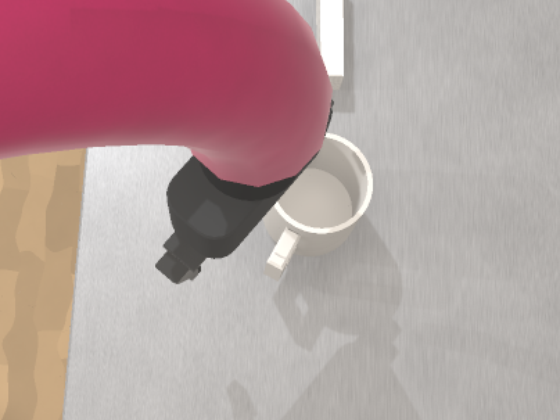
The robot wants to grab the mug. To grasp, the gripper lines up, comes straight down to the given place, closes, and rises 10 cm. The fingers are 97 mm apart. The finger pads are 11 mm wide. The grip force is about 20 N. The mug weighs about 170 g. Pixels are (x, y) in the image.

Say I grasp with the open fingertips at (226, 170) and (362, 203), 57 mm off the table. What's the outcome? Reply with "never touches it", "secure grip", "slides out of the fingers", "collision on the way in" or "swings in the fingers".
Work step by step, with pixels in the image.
Way in: a finger hits the mug at (367, 197).
Answer: collision on the way in
